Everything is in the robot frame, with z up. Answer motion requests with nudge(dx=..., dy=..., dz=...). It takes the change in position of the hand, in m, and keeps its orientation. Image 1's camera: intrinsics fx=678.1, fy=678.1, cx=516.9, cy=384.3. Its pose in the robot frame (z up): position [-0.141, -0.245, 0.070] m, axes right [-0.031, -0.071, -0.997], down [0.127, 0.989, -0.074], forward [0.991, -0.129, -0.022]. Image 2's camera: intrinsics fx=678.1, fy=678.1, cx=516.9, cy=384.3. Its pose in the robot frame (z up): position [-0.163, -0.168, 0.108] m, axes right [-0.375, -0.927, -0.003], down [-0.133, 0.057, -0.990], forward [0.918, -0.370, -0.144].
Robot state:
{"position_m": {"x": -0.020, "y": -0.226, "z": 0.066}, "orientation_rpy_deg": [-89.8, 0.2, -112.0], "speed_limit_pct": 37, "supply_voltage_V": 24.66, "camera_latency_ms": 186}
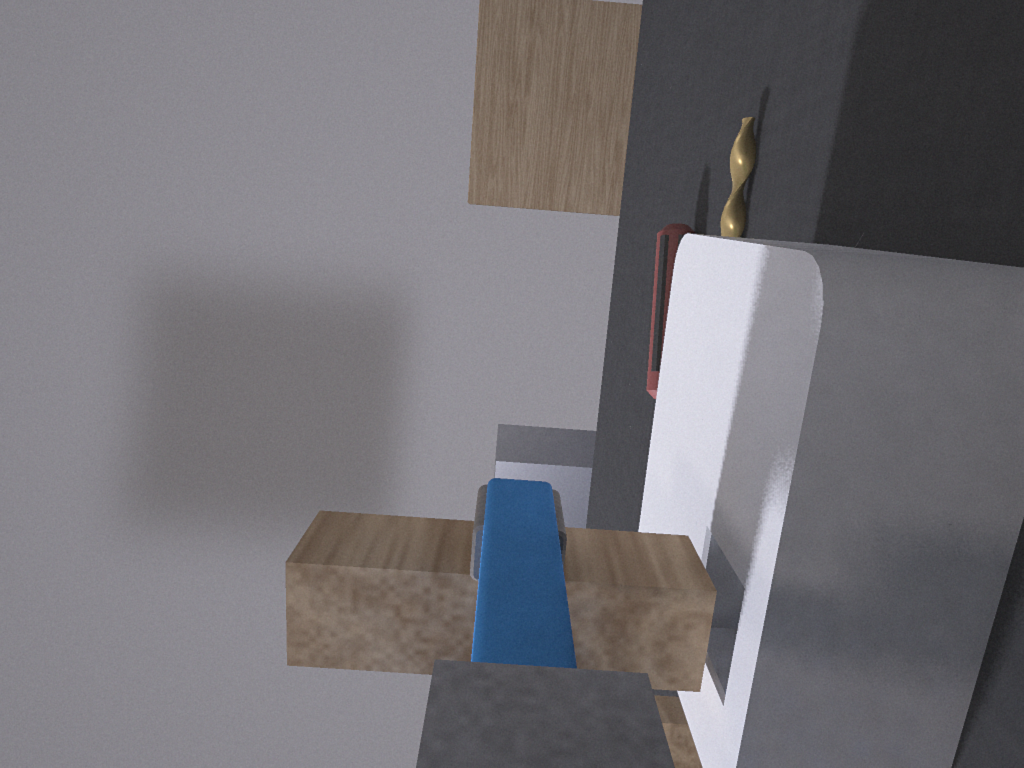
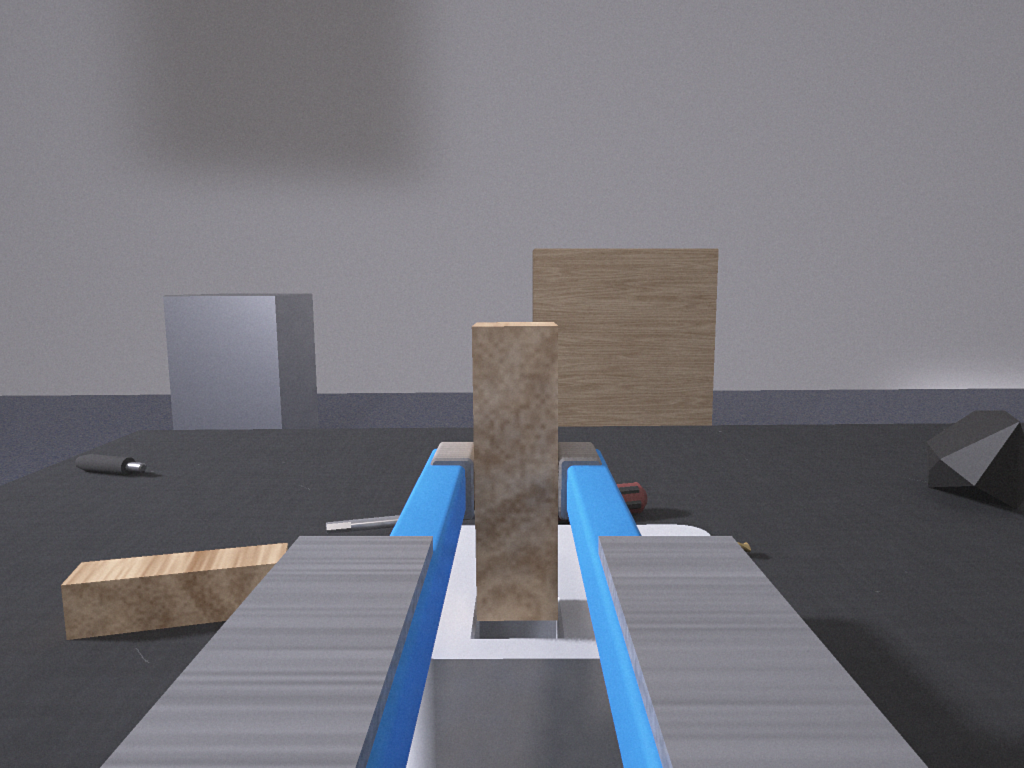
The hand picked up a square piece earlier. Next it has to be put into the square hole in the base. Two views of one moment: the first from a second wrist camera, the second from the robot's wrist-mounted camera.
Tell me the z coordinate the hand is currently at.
0.066 m
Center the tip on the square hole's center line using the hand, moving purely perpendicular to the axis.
nudge(dx=0.000, dy=0.000, dz=0.000)
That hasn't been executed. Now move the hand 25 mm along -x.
nudge(dx=-0.025, dy=0.000, dz=0.000)
